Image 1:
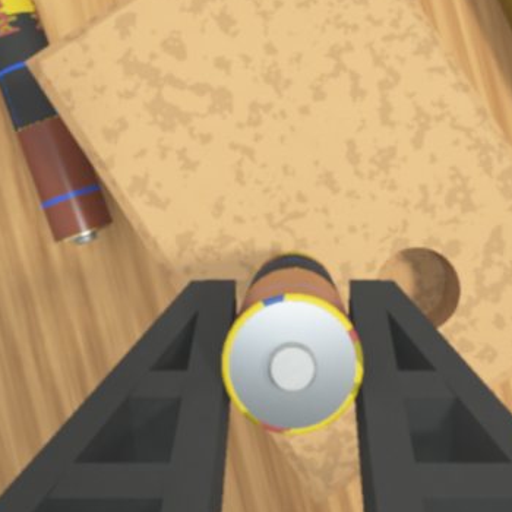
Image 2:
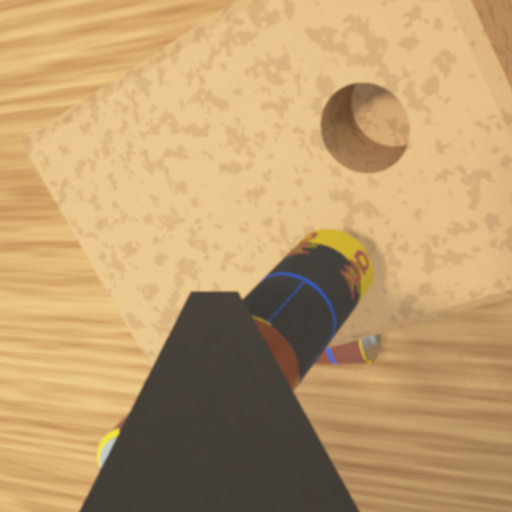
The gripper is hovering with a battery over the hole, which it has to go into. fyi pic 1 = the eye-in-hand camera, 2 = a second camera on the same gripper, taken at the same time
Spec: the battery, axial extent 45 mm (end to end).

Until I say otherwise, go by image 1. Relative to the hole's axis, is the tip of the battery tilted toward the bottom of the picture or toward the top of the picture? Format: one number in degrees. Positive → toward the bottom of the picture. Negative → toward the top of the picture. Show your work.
Tip at (292, 292)
30 mm back along its center line: (292, 333)
If it were straight, that would be at (292, 333)
The difference has a component of 0.0 px toward the bottom of the picture
At about 11.07 px/mm, that's 0.0 / 11.07 = 0.0 mm
Its back end leans asin(0.0 / 30) = 0° that way
So: 0
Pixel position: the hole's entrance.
(417, 290)
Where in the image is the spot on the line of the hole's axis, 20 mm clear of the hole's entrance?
(444, 312)
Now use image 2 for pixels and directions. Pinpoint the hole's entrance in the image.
(364, 128)
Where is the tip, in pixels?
(334, 266)
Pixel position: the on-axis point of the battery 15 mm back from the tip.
(286, 321)
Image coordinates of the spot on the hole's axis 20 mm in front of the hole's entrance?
(300, 183)
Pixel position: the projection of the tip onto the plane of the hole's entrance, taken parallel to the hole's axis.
(348, 248)
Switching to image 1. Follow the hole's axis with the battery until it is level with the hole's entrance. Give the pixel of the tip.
(292, 287)
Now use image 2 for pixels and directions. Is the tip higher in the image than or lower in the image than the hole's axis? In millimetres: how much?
lower, 16.4 mm
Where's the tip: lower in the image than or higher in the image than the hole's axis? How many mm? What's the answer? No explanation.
lower, 16.4 mm
